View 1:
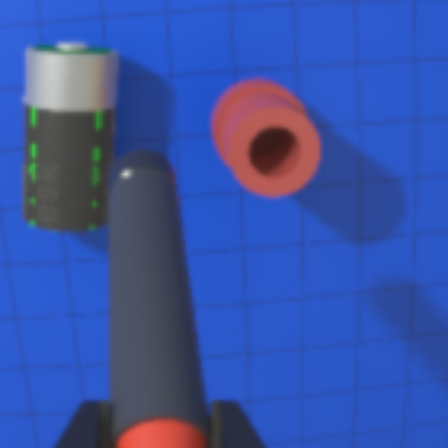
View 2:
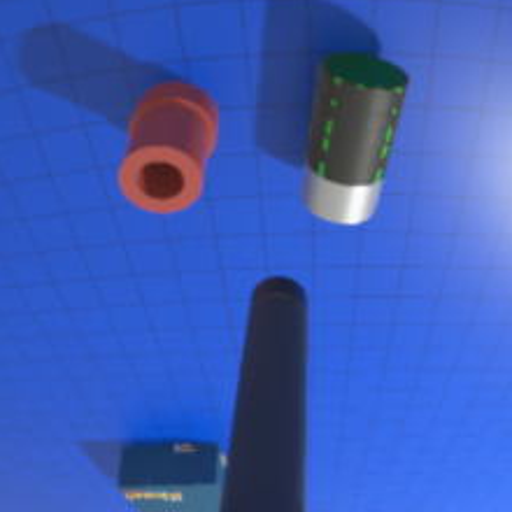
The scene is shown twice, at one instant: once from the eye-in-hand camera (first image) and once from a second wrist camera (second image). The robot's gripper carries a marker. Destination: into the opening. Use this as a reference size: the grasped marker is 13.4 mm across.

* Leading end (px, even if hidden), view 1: (142, 175)
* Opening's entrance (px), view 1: (274, 152)
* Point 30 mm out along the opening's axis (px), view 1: (295, 183)
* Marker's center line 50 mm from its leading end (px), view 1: (154, 345)
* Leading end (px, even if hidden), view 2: (279, 298)
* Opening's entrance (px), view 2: (160, 180)
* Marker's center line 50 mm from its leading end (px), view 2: (266, 458)
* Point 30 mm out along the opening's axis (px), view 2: (143, 252)
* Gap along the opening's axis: 41 mm
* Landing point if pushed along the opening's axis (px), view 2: (278, 193)
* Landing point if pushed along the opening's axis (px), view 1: (145, 133)
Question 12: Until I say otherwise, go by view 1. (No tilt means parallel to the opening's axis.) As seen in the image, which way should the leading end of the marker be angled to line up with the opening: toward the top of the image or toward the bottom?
bottom
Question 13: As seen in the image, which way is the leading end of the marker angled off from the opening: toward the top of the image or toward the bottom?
top
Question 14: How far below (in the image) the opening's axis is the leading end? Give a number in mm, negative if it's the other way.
-5
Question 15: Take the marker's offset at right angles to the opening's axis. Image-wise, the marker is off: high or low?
High
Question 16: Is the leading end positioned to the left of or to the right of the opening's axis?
Left
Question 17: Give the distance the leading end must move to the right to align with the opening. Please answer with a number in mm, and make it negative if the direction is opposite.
33
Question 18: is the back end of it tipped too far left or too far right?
right
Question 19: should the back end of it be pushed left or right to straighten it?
left
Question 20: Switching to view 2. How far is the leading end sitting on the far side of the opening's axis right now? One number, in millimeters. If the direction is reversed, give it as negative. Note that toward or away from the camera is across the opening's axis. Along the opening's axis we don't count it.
0
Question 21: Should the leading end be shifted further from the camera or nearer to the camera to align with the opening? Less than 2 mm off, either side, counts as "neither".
neither
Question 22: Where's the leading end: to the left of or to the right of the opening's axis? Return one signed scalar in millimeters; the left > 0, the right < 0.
-34
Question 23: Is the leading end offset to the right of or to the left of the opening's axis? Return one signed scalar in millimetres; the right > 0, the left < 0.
34
